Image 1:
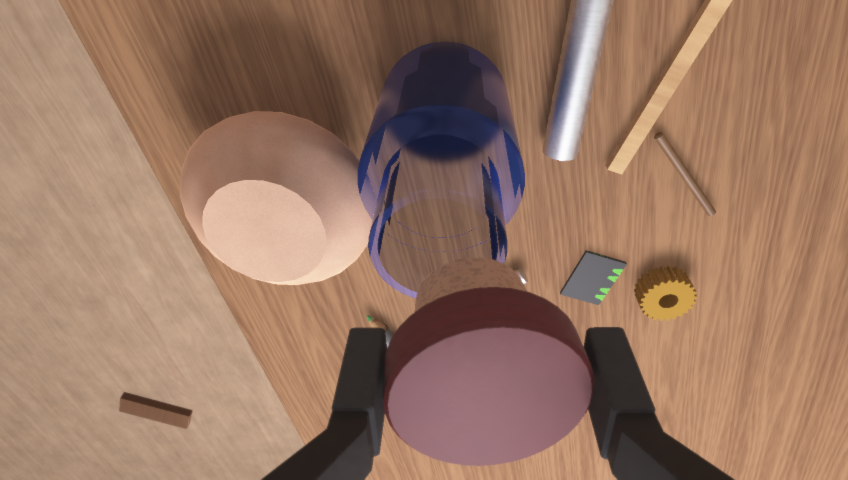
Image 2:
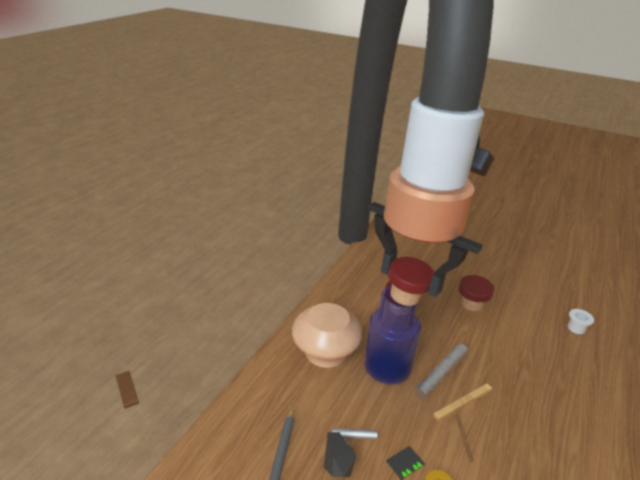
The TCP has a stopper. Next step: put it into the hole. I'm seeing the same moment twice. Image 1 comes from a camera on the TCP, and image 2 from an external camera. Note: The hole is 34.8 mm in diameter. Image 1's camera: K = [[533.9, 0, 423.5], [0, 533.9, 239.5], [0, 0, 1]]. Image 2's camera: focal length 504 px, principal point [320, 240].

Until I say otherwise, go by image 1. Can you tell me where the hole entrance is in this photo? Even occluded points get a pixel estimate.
[437, 250]
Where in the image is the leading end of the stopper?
[470, 302]
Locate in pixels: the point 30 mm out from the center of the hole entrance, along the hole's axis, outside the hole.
[434, 323]
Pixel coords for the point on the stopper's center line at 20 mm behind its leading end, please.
[480, 354]
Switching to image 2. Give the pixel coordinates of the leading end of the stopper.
[404, 295]
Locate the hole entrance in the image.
[399, 296]
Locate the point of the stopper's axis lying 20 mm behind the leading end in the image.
[409, 281]
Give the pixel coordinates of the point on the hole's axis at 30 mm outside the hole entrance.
[403, 275]
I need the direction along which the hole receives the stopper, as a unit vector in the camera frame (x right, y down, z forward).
[-0.04, 0.83, 0.56]
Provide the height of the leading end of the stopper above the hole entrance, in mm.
12.6
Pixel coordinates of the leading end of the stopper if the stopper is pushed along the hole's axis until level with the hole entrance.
[403, 304]
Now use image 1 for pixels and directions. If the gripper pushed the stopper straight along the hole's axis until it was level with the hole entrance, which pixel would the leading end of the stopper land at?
[469, 274]
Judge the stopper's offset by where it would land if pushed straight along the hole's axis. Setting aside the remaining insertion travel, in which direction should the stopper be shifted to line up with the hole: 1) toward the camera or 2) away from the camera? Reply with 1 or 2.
1
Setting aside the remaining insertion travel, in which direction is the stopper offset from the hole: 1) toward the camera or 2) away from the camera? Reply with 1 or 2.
2
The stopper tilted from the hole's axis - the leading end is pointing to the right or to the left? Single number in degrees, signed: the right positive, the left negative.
-5.6
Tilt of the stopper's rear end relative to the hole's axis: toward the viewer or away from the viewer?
toward
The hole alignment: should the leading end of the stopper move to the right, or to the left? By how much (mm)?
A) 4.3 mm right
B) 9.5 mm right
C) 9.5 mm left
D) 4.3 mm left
C
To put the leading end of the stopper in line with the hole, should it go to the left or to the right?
left
